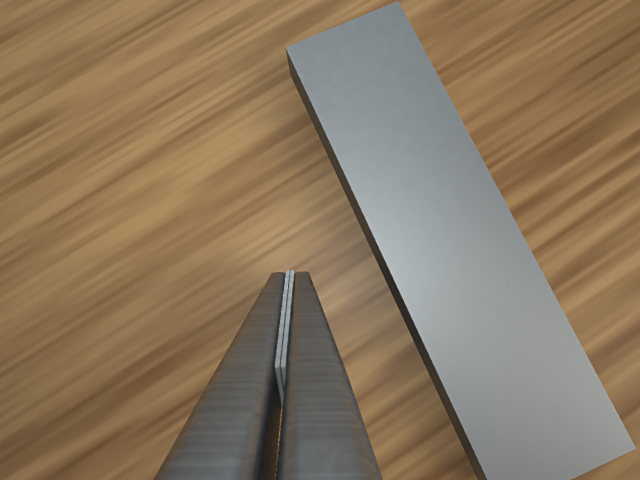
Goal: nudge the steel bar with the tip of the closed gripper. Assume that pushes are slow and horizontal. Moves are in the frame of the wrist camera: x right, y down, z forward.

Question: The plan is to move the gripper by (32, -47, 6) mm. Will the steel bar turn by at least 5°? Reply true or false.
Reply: true
